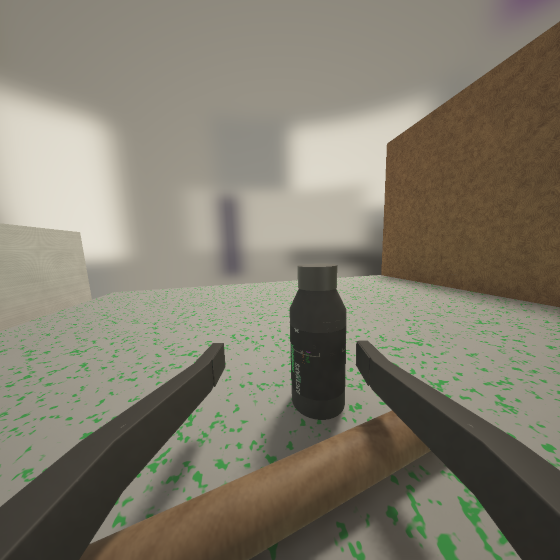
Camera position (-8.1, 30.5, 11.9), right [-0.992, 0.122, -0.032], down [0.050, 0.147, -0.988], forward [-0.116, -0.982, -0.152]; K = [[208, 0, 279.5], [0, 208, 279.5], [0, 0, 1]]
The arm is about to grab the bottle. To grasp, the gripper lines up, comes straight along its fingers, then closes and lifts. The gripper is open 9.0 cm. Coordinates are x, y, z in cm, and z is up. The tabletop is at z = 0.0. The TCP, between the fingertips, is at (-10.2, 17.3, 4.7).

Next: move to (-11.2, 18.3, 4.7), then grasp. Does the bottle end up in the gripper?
No

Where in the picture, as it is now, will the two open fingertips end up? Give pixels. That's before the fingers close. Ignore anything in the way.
(238, 361) and (378, 359)

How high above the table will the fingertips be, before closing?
4.7 cm

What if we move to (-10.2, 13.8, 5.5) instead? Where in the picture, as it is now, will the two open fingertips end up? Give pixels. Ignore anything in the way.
(229, 326) and (336, 324)

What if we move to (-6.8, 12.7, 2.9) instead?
(195, 352) and (294, 350)
